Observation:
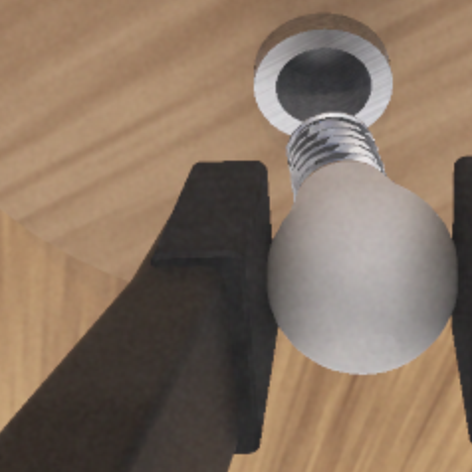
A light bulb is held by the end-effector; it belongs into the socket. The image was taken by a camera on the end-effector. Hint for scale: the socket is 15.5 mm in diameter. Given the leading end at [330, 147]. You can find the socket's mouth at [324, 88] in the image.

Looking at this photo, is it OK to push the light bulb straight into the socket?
Not yet. Swing the light bulb's rear end 5° left and 6° to the far side, pivoting on its leading end. Move the light bulb 3.7 mm to the near side. Then guide it straight in.
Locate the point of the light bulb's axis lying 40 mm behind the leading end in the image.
[378, 334]
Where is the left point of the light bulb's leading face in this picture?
[287, 153]
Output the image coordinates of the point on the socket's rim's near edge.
[320, 48]
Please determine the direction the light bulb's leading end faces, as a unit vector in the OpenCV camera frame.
[-0.20, -0.55, 0.81]
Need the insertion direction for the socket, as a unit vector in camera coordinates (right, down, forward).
[-0.12, -0.64, 0.76]
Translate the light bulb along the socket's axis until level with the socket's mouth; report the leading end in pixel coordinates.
[326, 106]
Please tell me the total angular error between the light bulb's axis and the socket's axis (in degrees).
8°
